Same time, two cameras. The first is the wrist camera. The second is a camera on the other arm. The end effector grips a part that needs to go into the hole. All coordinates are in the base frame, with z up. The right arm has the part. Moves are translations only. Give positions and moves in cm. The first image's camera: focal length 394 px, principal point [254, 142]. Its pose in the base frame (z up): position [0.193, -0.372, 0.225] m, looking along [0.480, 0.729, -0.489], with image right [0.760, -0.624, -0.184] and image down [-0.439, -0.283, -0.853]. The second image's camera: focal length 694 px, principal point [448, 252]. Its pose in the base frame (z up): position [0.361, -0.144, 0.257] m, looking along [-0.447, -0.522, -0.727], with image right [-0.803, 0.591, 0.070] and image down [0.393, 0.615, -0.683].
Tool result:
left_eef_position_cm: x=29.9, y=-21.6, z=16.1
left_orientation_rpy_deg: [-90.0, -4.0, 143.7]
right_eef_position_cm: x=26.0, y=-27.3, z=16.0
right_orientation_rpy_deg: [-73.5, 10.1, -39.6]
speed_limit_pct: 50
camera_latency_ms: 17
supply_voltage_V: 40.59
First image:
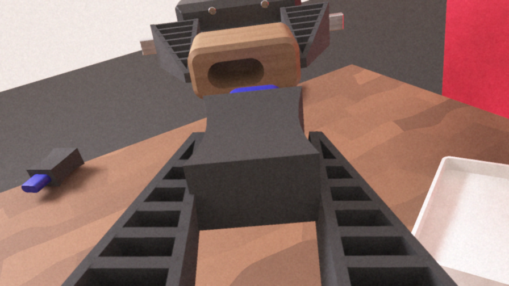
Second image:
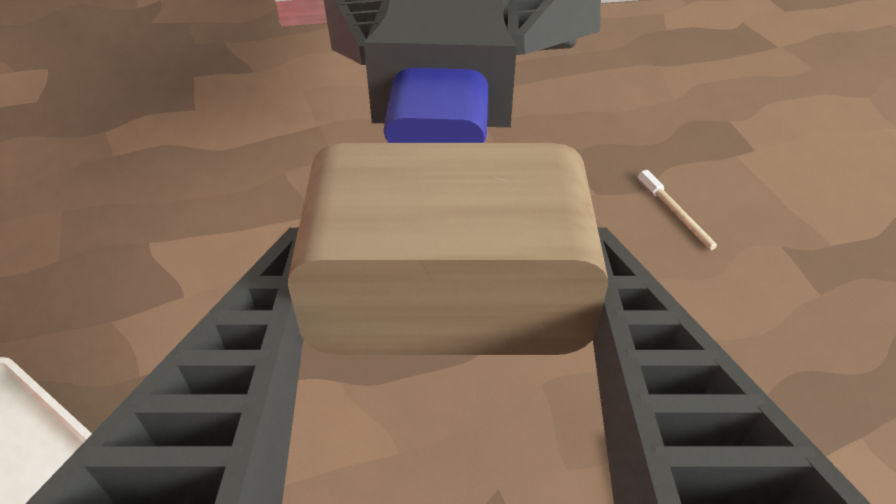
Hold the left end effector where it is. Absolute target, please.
x=29.9, y=-21.6, z=16.1
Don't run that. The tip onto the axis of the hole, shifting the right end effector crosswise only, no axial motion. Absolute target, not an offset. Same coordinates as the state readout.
x=25.4, y=-26.9, z=16.4
